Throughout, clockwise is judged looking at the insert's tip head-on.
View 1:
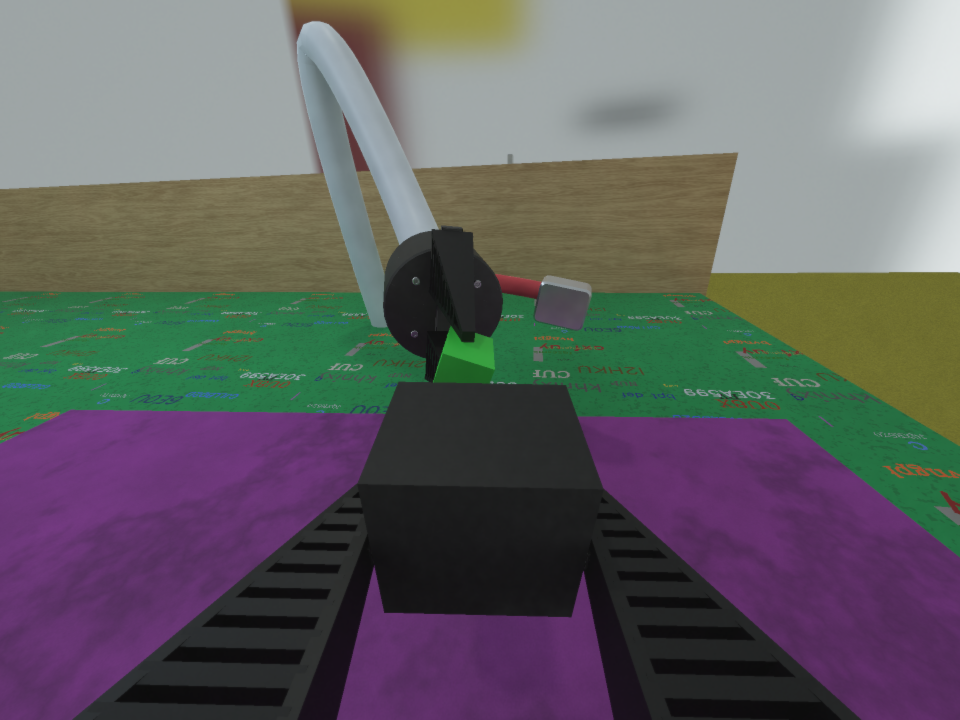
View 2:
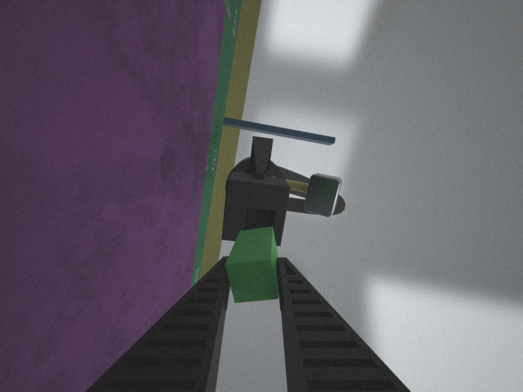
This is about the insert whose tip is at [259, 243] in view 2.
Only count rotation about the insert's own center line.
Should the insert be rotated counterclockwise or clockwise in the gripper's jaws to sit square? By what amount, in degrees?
counterclockwise, 12 degrees
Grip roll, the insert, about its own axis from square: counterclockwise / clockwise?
clockwise
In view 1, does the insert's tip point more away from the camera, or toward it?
toward
